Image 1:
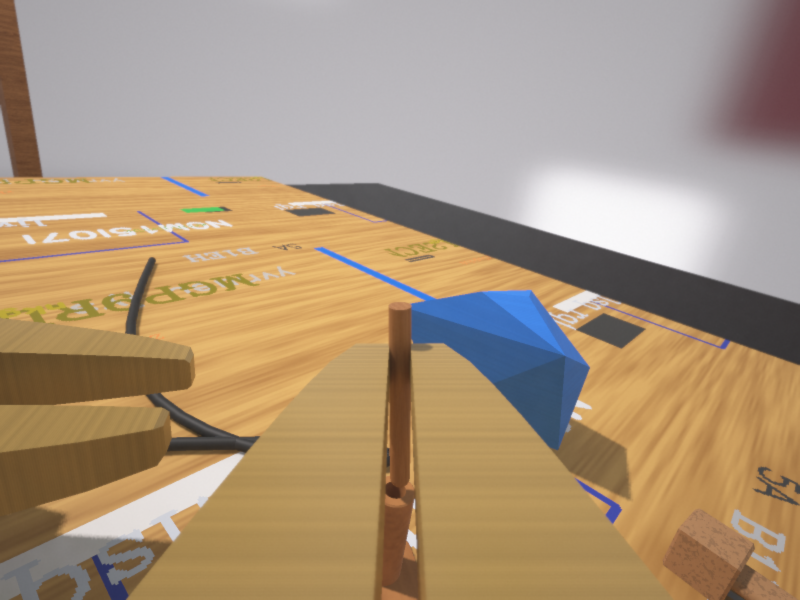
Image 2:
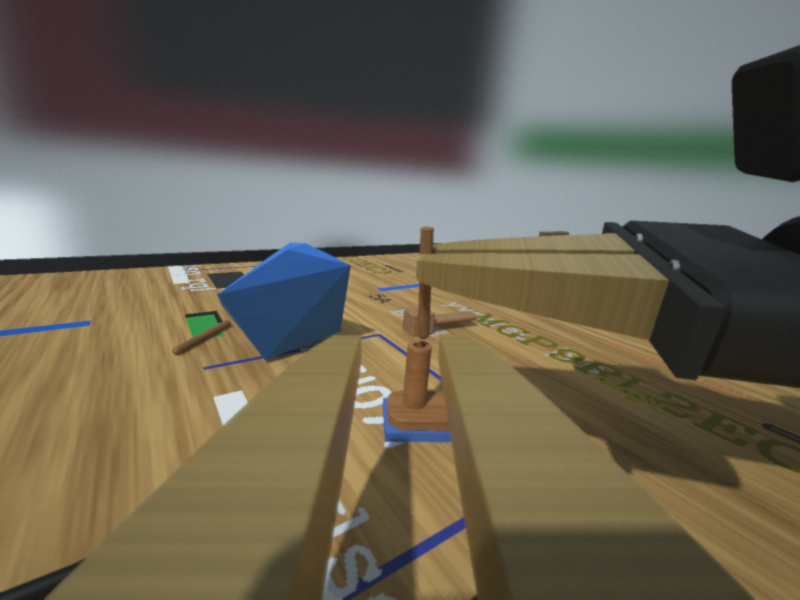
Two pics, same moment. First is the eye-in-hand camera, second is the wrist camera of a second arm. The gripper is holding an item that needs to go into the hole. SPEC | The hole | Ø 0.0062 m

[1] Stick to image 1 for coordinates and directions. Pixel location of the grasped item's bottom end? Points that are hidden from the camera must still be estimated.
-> [400, 484]

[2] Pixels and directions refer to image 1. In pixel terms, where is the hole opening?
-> [395, 489]

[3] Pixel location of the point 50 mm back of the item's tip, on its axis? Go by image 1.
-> [400, 313]

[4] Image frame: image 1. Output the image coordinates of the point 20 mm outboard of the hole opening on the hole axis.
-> [404, 431]

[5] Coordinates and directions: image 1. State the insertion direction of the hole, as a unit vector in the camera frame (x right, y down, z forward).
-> [-0.13, 0.92, 0.38]

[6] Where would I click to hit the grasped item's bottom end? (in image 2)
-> [423, 338]

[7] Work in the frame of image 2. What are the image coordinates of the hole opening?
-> [419, 345]

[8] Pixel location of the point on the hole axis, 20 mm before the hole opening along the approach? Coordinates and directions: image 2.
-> [423, 304]

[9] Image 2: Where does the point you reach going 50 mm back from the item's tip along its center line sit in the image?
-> [427, 232]

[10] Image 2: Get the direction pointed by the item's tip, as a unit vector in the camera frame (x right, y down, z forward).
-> [0.00, 0.91, 0.42]

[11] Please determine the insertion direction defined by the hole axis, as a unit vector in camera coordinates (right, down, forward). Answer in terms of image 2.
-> [-0.08, 0.95, 0.31]

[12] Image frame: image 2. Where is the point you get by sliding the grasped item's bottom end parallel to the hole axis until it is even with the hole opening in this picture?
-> [422, 344]

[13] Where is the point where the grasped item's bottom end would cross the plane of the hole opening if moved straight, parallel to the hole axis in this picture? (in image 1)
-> [398, 493]

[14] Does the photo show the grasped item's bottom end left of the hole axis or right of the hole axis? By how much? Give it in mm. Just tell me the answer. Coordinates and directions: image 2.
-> Right, 1 mm

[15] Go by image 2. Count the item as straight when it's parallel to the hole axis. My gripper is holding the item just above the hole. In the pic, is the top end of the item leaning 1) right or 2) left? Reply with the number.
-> 2

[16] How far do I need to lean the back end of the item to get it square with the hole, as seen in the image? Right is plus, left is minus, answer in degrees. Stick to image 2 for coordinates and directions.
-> 3°

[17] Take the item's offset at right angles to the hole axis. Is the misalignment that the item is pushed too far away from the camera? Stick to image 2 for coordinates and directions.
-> Yes

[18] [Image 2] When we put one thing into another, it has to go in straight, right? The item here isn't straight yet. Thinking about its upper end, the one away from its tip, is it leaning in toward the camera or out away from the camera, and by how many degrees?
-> In toward the camera, 7 degrees.

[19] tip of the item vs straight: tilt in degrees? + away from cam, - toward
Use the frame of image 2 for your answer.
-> +7°

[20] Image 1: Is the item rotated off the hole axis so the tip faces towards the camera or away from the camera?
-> Towards
